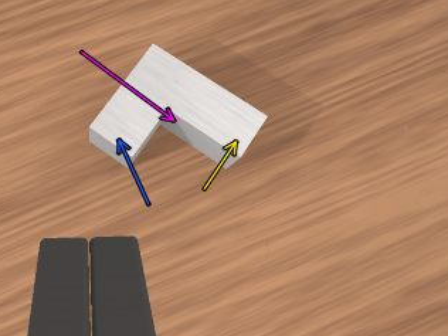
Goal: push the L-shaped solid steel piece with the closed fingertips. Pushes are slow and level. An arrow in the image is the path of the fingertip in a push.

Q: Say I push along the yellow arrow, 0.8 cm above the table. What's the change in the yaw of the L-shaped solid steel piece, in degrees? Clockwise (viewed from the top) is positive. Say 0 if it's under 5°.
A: -21
